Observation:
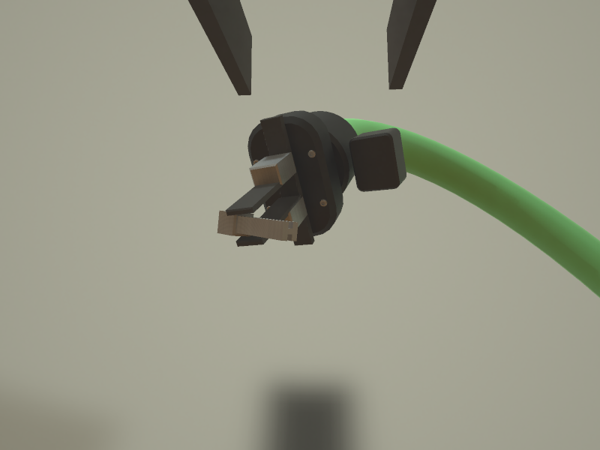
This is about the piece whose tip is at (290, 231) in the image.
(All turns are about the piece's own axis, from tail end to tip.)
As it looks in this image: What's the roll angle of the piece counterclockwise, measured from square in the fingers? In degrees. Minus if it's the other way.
-27.6

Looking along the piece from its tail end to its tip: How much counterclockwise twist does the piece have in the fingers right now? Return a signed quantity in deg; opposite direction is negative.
27.6

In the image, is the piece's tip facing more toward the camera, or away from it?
toward

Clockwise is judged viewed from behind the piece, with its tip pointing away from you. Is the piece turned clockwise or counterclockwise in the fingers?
counterclockwise
